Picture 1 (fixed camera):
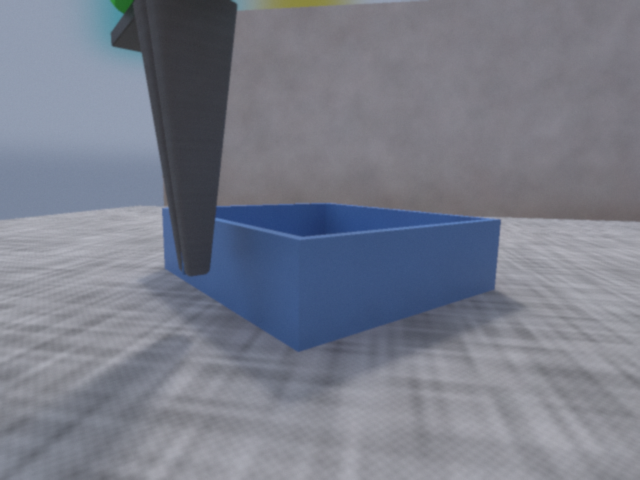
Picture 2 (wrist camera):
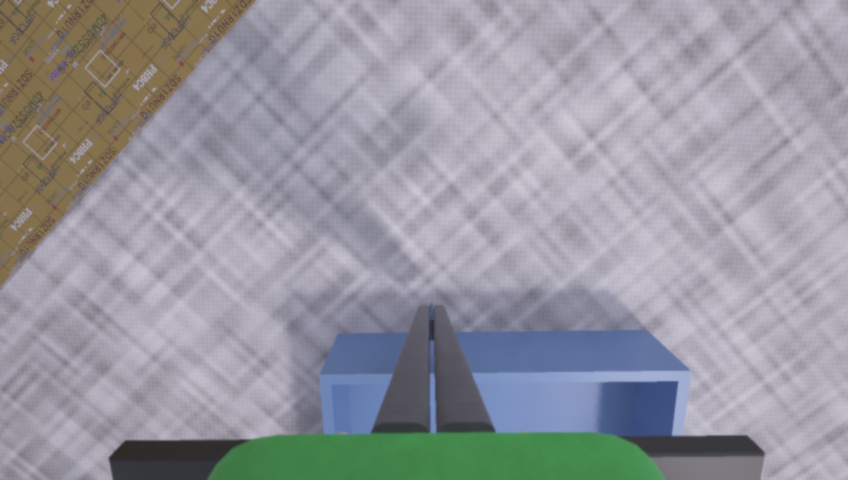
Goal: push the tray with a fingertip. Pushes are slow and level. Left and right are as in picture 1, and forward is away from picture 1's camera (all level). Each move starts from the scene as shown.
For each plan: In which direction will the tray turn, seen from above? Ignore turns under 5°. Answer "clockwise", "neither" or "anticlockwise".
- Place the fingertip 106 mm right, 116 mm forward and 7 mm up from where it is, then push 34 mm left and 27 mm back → neither
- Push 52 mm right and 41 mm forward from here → anticlockwise
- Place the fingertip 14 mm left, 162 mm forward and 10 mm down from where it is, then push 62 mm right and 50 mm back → clockwise
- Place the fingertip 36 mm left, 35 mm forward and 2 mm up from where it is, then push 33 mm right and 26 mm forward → clockwise
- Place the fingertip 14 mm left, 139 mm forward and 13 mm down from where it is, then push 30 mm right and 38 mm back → neither
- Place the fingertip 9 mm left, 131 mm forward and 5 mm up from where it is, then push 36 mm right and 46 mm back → neither
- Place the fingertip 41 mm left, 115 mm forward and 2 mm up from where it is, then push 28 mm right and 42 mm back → anticlockwise
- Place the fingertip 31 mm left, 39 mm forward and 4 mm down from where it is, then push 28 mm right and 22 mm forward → clockwise
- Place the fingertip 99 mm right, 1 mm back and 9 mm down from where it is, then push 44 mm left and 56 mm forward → neither
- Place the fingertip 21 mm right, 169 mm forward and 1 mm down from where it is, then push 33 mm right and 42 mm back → clockwise
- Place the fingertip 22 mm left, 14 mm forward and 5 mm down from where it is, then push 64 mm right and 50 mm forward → neither
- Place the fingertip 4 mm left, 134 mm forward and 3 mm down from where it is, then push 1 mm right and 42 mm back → anticlockwise
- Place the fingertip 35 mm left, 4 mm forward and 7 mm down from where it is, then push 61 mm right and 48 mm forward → neither
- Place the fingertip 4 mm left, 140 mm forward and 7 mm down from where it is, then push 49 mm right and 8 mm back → clockwise
